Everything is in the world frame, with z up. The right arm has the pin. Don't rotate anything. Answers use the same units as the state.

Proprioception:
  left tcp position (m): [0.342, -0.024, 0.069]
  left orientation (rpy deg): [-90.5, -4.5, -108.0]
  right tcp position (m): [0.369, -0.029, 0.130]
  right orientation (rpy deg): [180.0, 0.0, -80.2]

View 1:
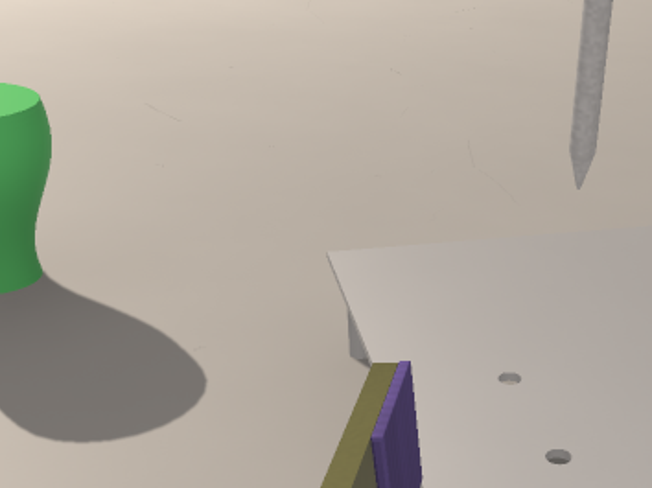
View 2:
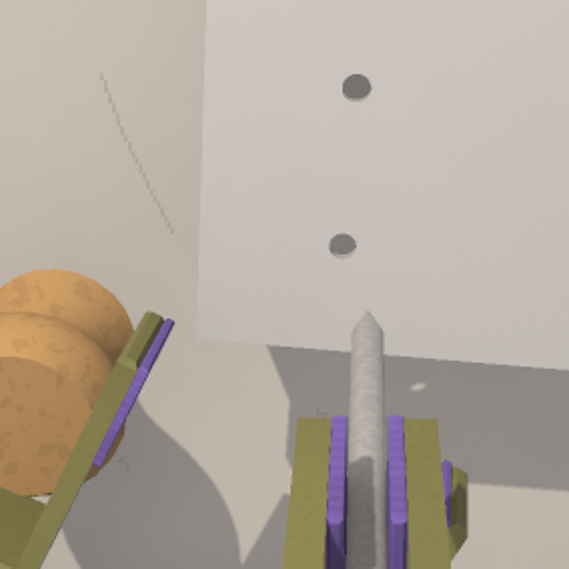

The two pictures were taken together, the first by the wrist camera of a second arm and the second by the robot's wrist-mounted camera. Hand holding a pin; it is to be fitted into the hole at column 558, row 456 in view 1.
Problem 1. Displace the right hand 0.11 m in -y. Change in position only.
[0.000, -0.110, 0.000]

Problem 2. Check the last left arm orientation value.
[-90.5, -4.5, -108.0]
